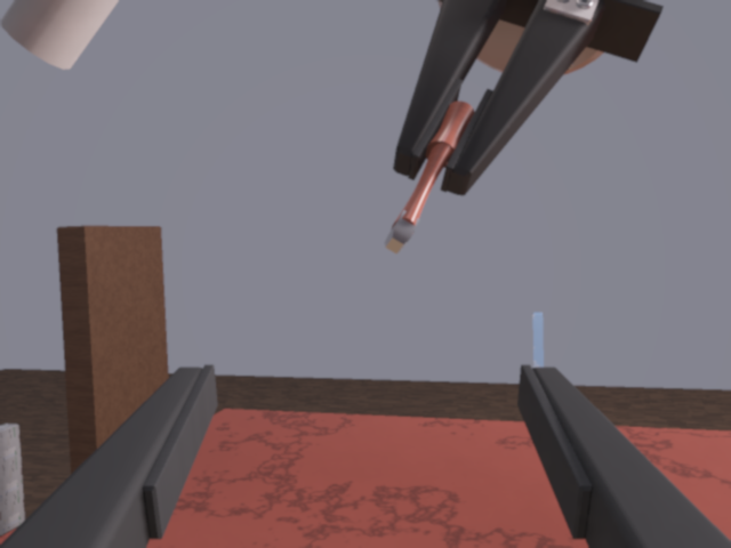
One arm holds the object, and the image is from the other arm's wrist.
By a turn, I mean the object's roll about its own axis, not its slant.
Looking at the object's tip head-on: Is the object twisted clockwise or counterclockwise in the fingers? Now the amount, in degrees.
Clockwise, 16°
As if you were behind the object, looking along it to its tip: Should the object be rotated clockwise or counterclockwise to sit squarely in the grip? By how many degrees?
Clockwise, 16°
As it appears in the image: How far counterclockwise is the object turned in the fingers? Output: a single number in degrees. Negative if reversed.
-16
